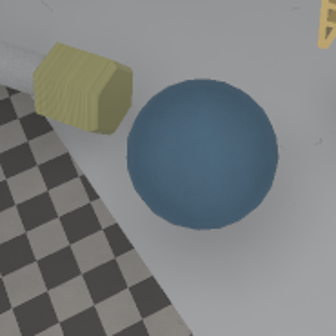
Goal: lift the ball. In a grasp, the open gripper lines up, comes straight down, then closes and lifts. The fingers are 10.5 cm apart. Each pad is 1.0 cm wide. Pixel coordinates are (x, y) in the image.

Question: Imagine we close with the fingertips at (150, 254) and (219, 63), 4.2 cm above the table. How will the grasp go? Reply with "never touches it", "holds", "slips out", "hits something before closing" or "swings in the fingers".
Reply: holds
